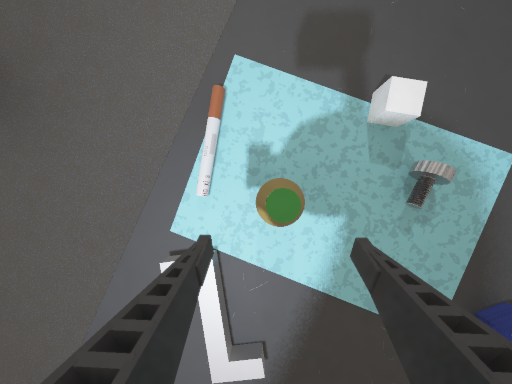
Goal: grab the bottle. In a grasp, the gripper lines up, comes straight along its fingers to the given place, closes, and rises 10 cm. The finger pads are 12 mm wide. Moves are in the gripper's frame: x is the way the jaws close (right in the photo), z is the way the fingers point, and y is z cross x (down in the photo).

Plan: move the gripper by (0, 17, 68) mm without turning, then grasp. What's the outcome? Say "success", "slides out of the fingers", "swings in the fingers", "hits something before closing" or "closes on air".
success

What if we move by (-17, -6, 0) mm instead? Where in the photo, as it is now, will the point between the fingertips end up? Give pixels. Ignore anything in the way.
(251, 236)

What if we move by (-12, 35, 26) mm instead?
(261, 255)
